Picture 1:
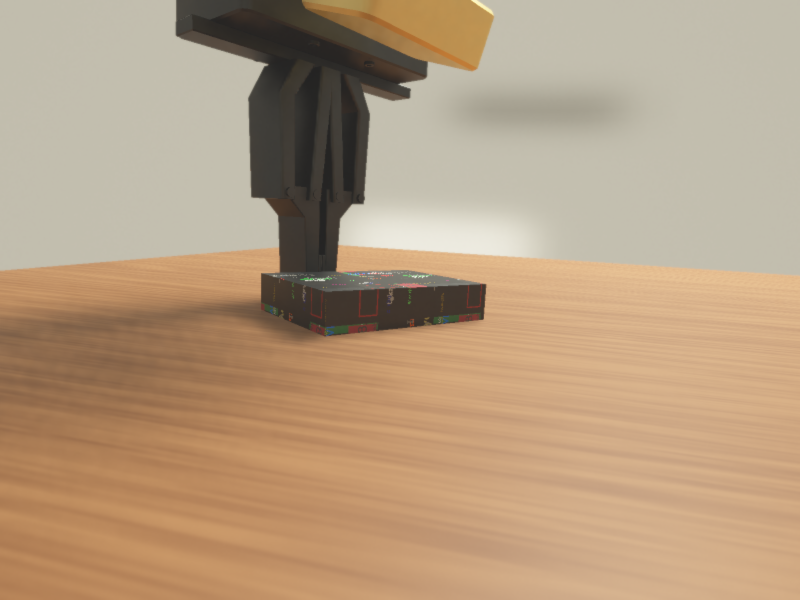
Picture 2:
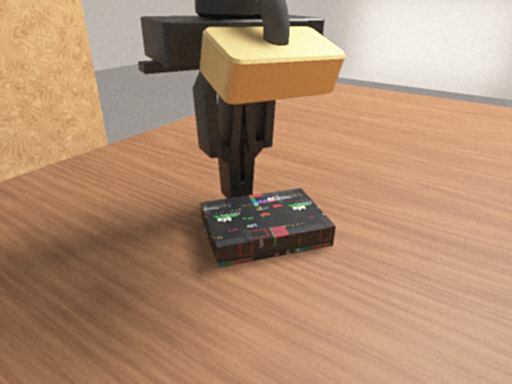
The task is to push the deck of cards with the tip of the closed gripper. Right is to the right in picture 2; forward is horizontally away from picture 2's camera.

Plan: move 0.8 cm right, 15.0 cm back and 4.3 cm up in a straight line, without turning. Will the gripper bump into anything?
Yes.
